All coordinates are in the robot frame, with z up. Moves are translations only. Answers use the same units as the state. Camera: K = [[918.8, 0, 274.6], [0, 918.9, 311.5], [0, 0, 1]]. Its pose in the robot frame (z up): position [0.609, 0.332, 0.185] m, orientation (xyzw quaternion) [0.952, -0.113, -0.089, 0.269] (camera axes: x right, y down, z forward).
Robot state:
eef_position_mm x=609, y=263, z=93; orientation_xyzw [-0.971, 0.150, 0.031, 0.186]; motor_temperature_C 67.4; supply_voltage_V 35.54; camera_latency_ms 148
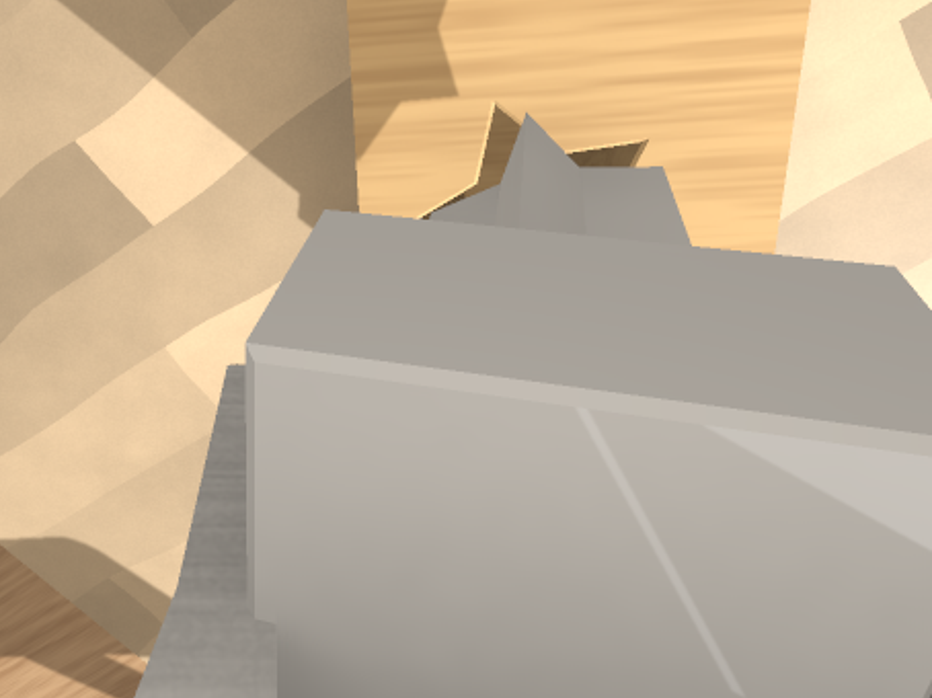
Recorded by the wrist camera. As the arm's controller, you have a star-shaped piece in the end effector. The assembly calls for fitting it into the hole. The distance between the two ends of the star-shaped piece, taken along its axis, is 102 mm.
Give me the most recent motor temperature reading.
67.4 C

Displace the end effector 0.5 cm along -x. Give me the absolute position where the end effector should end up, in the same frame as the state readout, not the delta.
x=604, y=263, z=93

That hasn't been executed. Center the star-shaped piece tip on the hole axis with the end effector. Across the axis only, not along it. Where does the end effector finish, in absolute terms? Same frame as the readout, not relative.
x=608, y=258, z=94
